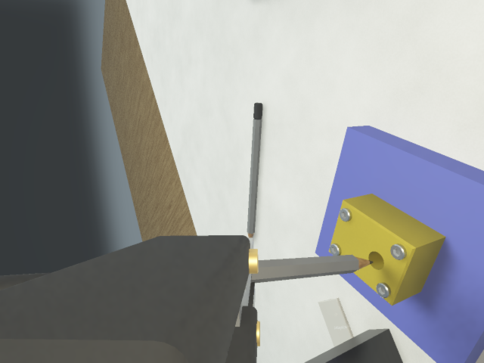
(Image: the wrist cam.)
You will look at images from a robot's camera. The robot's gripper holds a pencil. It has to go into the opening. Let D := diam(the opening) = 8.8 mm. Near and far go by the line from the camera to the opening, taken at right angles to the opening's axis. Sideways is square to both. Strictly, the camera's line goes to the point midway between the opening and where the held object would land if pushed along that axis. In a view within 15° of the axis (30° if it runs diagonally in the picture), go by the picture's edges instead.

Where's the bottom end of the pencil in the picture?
x=372, y=262
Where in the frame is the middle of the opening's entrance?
x=376, y=260
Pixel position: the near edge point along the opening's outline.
x=382, y=258
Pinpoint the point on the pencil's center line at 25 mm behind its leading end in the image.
x=334, y=265
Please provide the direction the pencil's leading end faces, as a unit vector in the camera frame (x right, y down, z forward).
[0.84, 0.08, 0.54]
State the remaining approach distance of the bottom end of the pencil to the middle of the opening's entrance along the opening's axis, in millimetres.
5 mm
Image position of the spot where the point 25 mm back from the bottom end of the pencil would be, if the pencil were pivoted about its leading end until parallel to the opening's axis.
x=332, y=276
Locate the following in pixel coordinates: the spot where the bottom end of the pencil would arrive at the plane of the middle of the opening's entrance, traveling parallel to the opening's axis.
x=380, y=259
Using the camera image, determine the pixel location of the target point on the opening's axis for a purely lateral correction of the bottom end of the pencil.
x=368, y=263
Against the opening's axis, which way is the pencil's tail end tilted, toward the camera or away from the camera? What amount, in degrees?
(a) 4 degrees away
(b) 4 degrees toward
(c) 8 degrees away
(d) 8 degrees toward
d
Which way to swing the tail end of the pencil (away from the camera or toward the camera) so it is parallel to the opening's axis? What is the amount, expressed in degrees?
8 degrees away
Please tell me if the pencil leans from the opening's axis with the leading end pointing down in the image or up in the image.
down
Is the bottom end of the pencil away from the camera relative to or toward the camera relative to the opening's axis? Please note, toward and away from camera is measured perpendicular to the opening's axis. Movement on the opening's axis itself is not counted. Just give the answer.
toward
